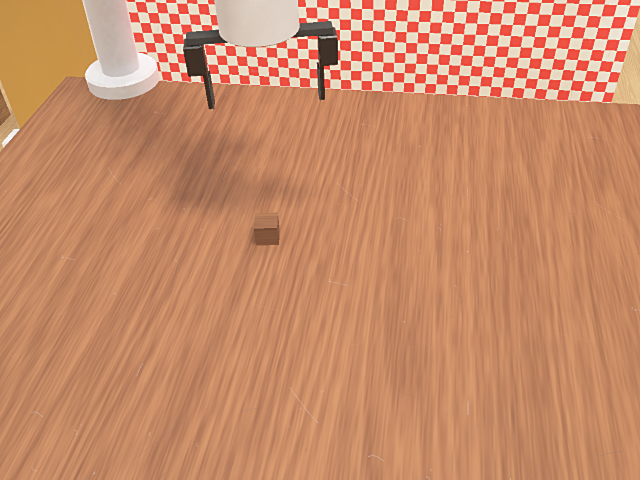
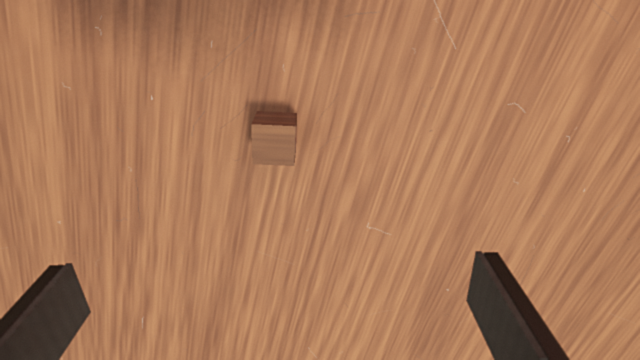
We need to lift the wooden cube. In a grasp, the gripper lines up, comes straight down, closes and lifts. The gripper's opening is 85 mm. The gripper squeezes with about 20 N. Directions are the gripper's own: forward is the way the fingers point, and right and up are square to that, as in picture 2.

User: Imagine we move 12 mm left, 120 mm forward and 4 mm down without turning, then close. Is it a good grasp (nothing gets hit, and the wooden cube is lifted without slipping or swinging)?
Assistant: Yes

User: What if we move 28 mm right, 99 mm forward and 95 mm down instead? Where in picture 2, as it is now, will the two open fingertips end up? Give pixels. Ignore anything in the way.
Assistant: [277, 293] and [431, 288]

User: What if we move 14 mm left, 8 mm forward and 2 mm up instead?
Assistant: [37, 261] and [398, 250]

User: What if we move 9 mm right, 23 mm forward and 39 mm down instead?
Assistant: [185, 331] and [454, 323]

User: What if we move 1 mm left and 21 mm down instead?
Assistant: [105, 353] and [454, 343]

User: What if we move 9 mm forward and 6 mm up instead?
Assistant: [94, 241] and [460, 230]

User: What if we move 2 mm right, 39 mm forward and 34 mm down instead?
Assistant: [177, 284] and [422, 276]

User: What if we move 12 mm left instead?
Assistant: [27, 289] and [414, 277]
